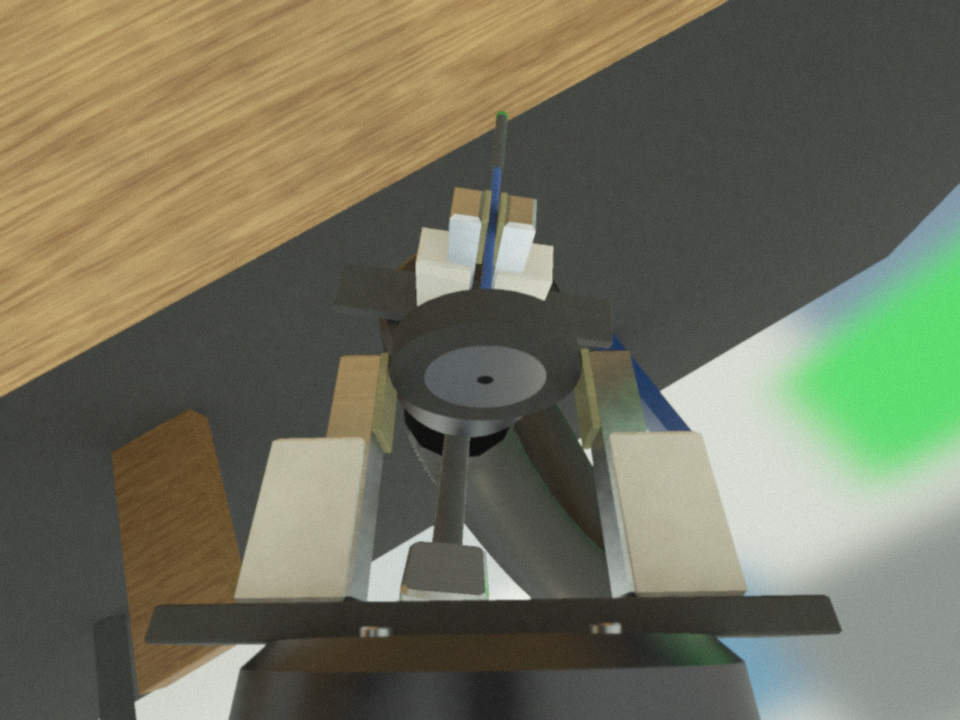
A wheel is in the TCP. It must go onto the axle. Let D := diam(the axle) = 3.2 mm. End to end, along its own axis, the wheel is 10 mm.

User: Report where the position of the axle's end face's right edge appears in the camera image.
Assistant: [491, 288]
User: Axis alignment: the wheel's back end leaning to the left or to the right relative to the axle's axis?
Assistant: Right
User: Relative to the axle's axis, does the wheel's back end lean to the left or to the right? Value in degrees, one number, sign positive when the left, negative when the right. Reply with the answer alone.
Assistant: -5.1
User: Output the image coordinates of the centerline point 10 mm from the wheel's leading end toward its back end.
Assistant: [485, 379]
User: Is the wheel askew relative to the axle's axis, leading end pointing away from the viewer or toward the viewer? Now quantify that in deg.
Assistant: 3.7° toward
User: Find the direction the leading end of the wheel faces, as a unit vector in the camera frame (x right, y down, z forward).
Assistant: [-0.01, -0.84, 0.54]
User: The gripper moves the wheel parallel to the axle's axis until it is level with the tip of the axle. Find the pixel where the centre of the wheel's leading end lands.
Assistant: [489, 287]
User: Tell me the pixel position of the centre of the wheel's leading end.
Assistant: [484, 346]
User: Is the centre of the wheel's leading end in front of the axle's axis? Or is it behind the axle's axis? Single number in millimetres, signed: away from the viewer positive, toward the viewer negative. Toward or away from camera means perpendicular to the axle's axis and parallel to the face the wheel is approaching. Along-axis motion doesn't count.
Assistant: -0.4
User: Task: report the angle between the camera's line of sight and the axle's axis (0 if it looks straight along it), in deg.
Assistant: 44.4
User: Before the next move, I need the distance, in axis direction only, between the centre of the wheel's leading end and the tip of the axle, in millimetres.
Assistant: 22.3
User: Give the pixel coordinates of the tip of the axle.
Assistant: [485, 287]
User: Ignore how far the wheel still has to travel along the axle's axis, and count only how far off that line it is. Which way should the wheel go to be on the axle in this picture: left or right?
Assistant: left
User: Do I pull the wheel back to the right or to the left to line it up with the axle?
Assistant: left
